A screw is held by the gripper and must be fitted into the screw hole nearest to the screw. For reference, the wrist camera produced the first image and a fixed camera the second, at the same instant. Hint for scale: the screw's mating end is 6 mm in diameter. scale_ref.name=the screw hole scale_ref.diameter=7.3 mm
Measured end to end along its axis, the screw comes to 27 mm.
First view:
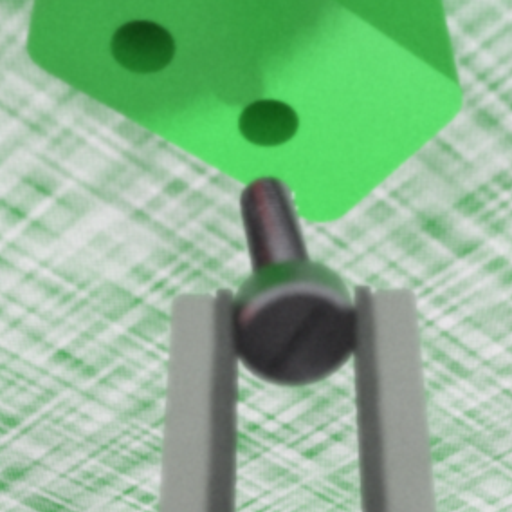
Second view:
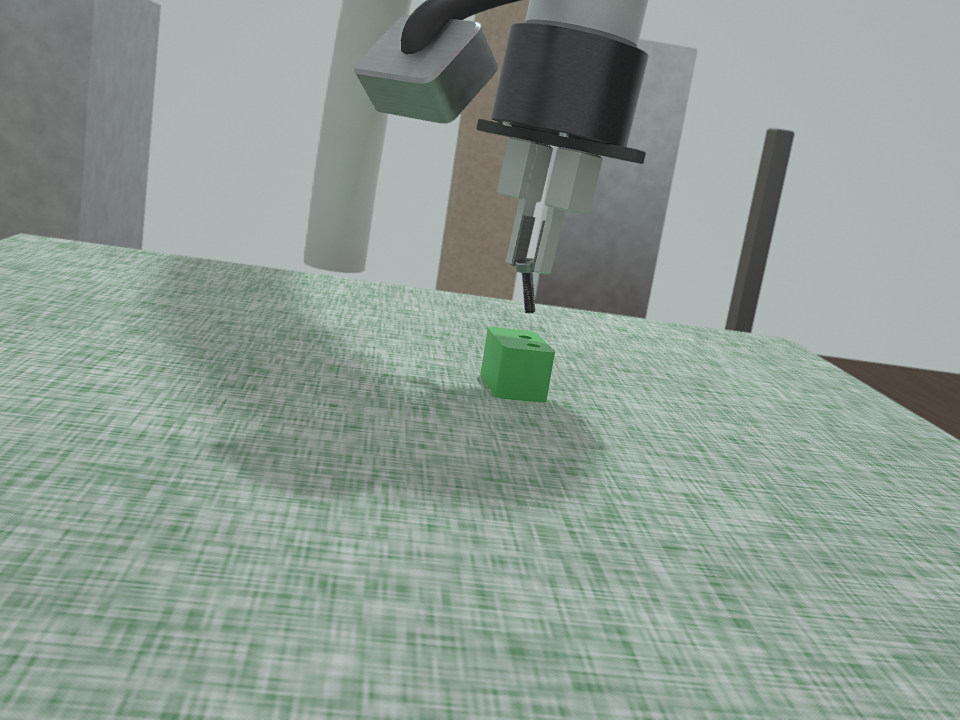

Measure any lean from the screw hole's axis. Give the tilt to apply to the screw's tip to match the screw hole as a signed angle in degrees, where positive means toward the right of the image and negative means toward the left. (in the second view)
-13°

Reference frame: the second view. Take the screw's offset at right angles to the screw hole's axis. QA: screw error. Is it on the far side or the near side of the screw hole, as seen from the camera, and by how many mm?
Near side, 1 mm

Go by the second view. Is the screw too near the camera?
Yes

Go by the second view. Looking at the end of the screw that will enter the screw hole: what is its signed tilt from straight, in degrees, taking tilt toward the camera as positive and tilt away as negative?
-9°
